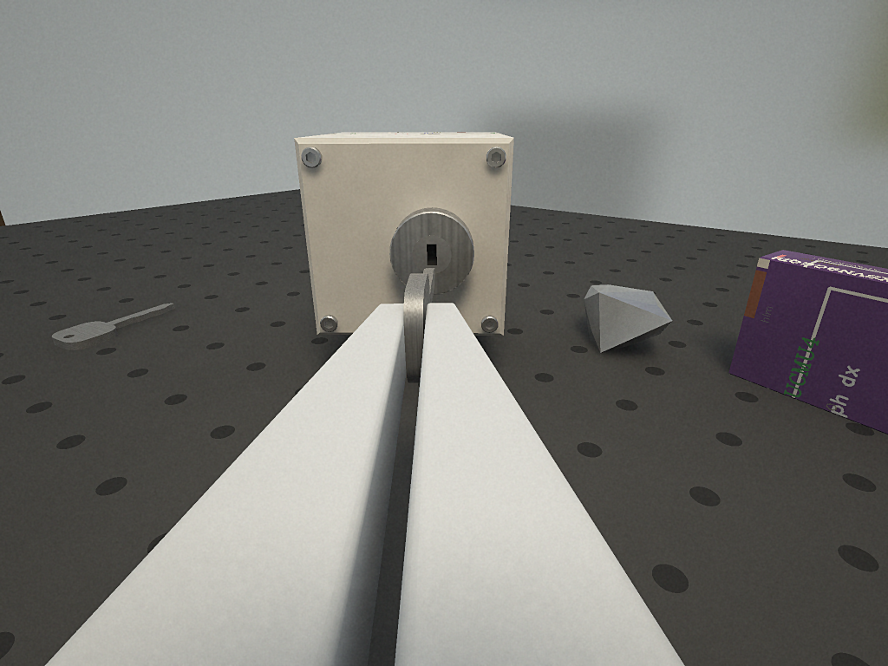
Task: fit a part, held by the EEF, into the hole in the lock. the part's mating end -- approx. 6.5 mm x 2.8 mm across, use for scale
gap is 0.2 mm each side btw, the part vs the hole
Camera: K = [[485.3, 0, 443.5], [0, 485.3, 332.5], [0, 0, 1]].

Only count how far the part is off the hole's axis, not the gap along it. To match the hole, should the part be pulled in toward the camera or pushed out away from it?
Pulled in
